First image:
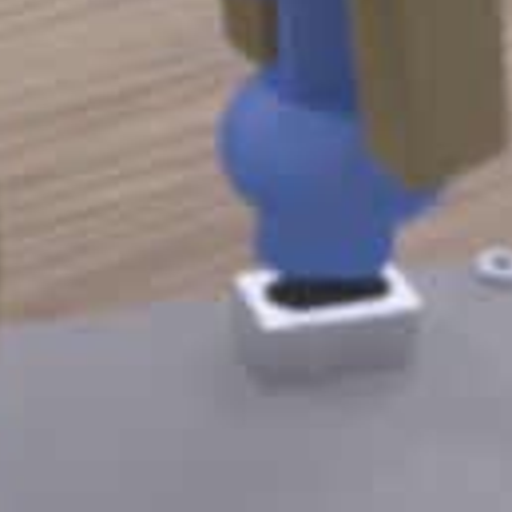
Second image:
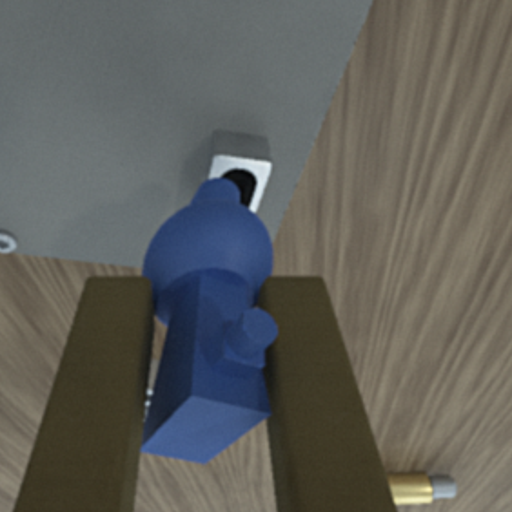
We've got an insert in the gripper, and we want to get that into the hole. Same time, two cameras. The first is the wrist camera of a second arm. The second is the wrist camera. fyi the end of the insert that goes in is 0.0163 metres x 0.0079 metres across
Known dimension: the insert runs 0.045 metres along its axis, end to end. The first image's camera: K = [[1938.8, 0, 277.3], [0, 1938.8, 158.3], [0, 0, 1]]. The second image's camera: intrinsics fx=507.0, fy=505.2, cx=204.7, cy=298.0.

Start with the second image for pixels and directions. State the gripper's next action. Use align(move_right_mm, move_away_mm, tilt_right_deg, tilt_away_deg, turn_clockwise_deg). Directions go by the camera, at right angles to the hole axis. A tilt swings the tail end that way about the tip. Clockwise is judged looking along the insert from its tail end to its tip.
align(4.9, 5.9, 3, 0, -13)
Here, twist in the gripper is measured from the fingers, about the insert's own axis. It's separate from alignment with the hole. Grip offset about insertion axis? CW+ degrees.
+24°
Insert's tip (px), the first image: (321, 258)
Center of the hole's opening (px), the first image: (328, 289)
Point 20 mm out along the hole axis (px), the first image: (345, 143)
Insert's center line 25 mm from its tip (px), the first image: (350, 66)
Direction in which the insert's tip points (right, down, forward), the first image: [-0.12, 0.85, 0.51]
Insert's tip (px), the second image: (208, 208)
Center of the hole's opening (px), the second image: (232, 199)
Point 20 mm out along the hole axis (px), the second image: (237, 271)
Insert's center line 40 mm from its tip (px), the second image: (200, 400)
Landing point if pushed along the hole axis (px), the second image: (208, 178)
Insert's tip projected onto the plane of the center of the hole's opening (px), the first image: (314, 322)
